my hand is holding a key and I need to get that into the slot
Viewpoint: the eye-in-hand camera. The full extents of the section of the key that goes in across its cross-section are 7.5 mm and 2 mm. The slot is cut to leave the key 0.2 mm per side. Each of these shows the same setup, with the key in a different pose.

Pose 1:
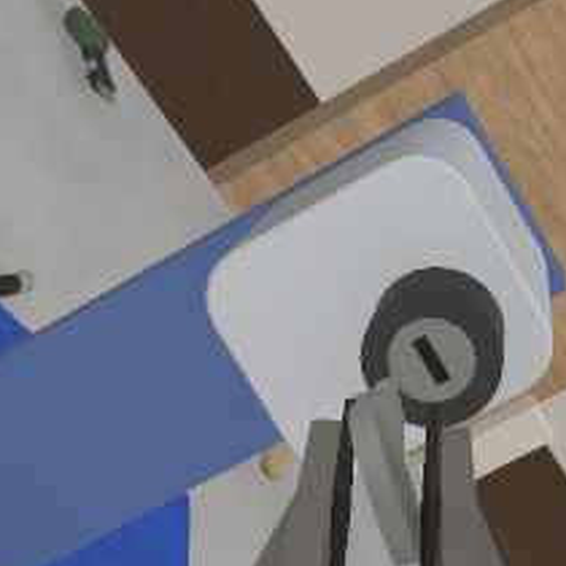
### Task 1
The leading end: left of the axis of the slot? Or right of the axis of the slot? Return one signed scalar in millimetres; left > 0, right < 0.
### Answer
+5

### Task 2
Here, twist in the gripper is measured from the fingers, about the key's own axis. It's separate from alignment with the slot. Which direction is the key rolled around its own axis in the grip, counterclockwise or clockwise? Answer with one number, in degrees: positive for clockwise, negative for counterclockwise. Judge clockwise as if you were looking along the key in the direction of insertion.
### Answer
-22

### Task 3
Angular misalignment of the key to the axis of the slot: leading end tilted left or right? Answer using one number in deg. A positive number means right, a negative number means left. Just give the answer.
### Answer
-5

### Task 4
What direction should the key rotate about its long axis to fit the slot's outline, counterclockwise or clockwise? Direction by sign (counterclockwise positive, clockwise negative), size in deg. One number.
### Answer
+12

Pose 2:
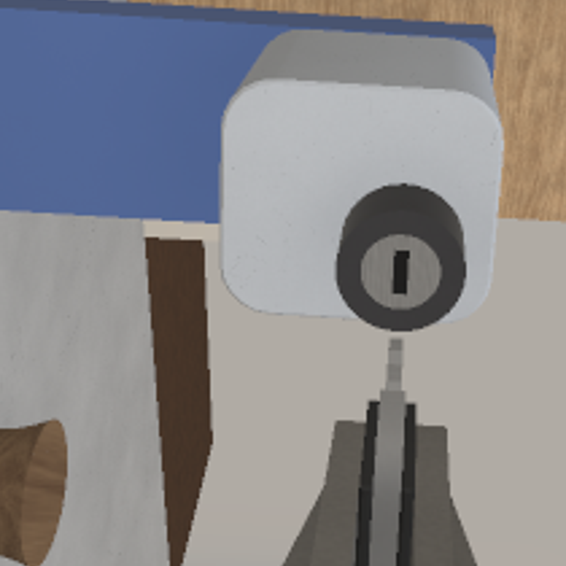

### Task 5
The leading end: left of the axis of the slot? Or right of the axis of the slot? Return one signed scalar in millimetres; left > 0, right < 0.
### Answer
0

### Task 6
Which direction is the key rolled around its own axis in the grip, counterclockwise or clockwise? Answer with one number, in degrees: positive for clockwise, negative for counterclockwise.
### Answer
0

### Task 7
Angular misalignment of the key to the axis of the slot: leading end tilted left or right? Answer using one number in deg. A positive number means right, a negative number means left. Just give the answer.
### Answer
0

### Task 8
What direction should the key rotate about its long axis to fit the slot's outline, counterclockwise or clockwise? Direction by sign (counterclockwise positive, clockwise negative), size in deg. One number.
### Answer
0

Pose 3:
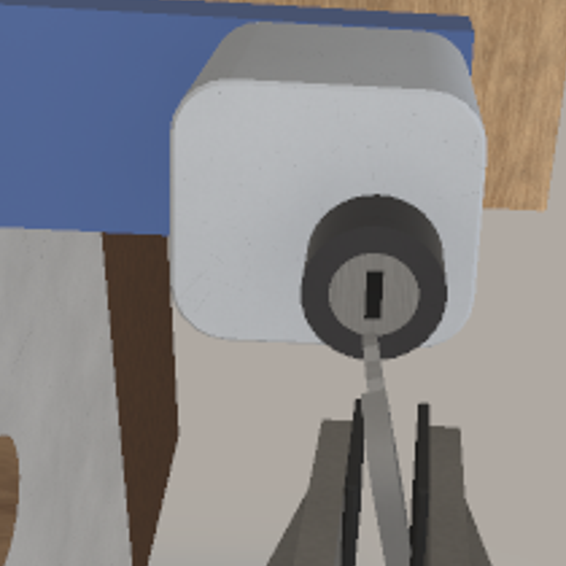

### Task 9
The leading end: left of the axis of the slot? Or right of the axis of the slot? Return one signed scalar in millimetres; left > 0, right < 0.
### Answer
0

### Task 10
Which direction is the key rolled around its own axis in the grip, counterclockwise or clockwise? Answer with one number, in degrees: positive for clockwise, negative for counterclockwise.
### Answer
-12

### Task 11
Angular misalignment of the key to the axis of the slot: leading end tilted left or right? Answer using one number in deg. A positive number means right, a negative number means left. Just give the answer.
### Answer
-4

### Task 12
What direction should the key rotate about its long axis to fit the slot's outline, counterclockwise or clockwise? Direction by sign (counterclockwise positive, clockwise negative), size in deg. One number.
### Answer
-12

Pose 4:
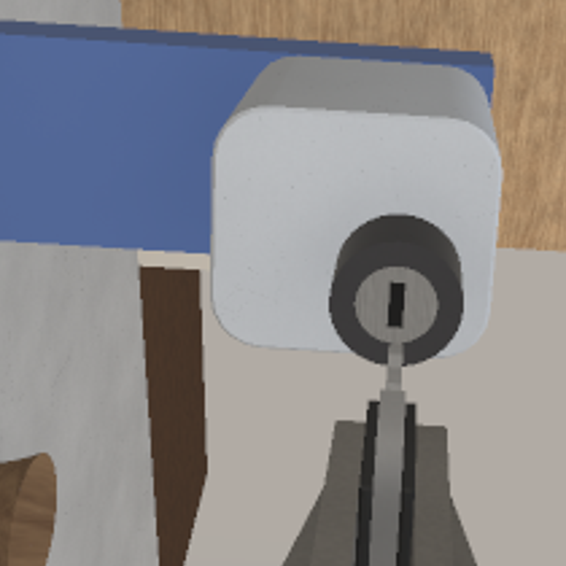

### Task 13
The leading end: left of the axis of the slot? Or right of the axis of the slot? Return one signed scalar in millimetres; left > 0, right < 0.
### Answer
0

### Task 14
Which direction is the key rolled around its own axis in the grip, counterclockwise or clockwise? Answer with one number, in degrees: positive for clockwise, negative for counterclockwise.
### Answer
0

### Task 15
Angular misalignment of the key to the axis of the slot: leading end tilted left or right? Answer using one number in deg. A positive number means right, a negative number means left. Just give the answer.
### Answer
0

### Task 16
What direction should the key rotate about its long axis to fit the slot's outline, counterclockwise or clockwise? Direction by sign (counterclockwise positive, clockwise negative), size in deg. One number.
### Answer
0

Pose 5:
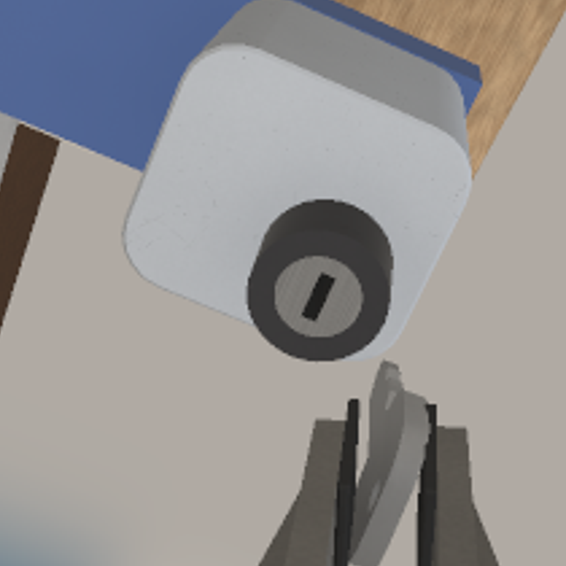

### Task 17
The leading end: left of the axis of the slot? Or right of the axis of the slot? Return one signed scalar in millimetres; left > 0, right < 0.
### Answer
-12

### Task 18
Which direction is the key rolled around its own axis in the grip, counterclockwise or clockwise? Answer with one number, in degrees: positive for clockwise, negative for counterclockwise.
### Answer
+19

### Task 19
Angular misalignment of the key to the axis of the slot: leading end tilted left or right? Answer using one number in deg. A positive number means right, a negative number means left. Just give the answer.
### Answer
-1

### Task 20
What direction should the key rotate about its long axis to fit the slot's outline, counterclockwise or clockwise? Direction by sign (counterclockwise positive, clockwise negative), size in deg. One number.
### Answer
-2

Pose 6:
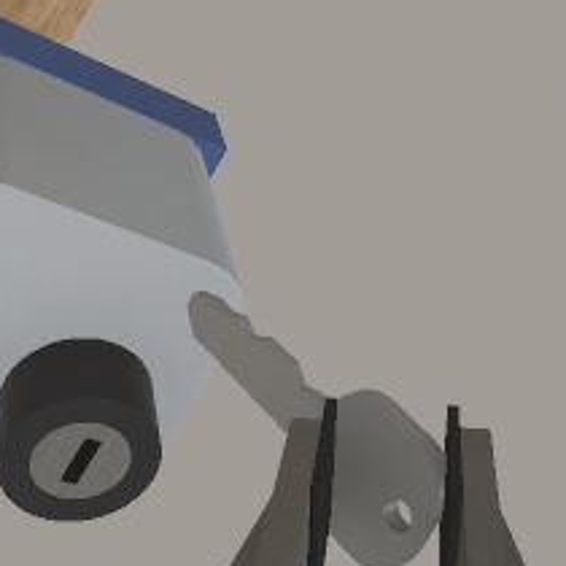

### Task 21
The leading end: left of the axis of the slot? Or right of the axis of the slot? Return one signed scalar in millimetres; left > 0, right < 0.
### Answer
-18

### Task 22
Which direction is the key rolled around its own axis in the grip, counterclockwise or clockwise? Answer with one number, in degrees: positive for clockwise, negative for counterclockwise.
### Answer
+34

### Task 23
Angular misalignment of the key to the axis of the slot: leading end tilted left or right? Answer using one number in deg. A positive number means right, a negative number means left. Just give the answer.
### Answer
-29

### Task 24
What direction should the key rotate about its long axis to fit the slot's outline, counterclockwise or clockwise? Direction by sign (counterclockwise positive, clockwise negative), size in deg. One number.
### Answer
-8

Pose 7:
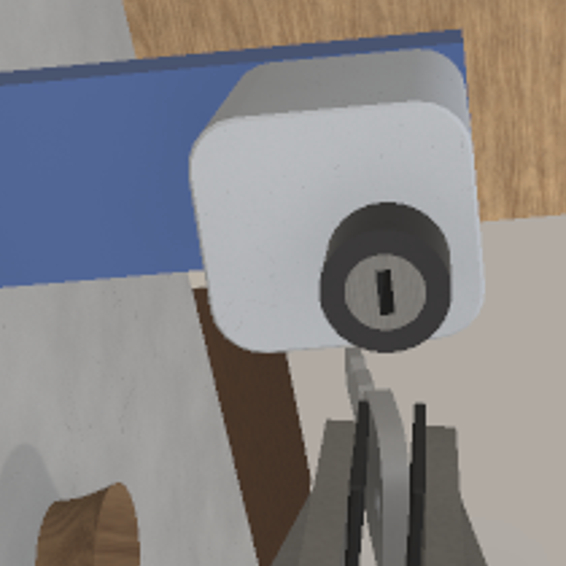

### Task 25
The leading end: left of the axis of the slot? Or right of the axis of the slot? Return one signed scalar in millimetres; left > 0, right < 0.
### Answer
+4

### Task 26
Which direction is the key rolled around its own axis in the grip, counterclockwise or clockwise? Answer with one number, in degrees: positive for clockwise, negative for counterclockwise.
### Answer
-4

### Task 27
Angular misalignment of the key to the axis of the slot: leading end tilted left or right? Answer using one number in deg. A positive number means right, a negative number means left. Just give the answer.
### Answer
-10

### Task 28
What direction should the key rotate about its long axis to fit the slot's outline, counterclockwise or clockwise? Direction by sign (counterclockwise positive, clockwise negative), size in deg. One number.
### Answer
+6

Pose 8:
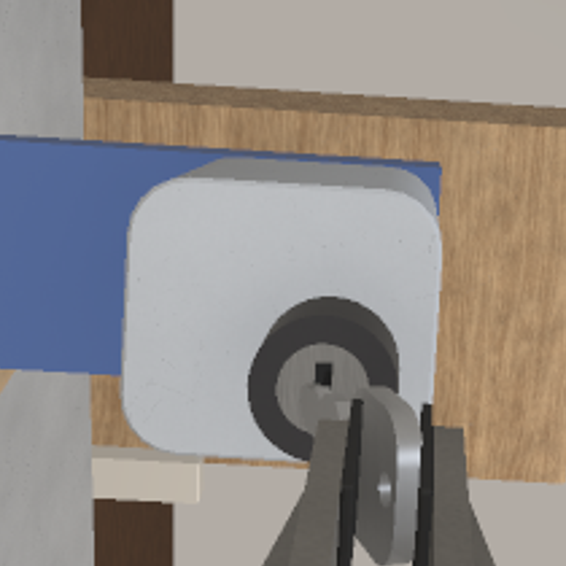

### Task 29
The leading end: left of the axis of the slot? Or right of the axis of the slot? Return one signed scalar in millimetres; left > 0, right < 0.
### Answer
+2

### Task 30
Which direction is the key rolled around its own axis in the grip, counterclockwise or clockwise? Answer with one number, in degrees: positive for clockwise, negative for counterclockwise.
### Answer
0

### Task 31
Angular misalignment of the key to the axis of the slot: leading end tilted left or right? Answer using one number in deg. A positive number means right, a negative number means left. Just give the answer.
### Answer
-19

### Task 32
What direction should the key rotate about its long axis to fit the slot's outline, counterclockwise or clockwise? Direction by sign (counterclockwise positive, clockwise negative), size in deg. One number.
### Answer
0
